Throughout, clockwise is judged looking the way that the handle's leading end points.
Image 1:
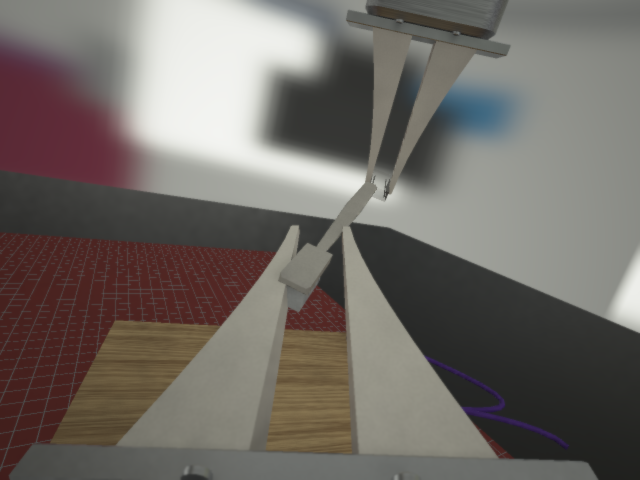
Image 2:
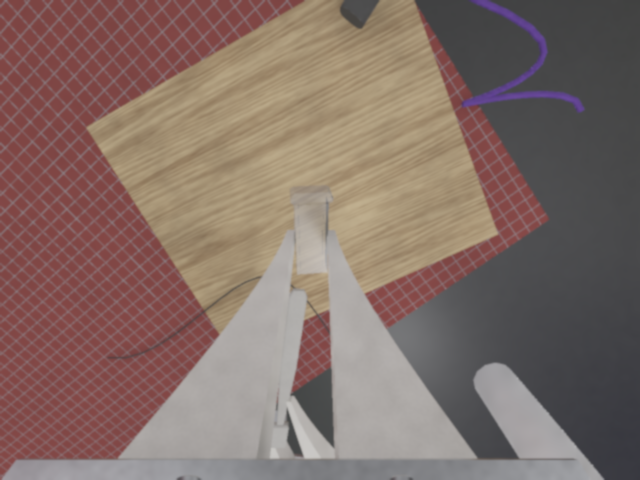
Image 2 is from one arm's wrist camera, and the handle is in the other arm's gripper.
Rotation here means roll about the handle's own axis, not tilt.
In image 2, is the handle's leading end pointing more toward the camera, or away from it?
Toward

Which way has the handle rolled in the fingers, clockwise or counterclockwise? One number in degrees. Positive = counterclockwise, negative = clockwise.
-18.1

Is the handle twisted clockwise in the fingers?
Yes
